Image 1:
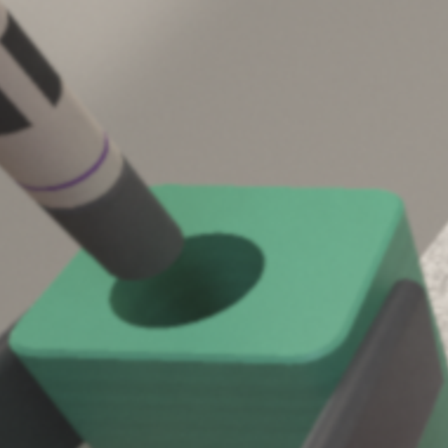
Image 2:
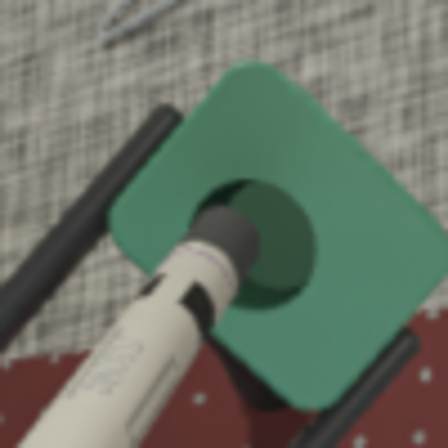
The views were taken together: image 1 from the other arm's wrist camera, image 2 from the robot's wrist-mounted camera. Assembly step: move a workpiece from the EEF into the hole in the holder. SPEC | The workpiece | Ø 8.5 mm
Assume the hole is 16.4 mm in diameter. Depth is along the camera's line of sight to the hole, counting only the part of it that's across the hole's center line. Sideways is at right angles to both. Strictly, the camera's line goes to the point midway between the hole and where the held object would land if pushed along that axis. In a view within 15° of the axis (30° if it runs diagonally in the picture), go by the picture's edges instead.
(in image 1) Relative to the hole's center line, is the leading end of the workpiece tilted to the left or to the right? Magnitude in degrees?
8° right
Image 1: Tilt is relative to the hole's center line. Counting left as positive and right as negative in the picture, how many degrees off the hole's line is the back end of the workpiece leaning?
8°
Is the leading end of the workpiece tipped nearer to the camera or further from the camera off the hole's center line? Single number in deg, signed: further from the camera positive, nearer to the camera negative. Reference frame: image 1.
+16
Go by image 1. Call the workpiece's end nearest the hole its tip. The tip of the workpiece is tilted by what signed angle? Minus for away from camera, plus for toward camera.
-16°
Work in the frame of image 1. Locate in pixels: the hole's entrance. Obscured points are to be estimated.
(188, 277)
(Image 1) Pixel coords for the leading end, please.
(146, 251)
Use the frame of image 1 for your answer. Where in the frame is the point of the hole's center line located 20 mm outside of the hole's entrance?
(106, 123)
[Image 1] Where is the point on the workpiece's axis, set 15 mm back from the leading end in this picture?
(69, 166)
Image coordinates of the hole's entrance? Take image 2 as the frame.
(252, 246)
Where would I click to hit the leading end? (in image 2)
(228, 238)
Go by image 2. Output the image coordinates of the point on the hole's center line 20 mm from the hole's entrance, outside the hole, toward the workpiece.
(236, 254)
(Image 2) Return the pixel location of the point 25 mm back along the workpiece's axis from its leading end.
(177, 311)
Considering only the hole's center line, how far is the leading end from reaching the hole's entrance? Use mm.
4 mm
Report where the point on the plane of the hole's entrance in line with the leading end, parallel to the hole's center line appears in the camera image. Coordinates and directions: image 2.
(232, 236)
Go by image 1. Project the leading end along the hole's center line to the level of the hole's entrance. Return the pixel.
(163, 282)
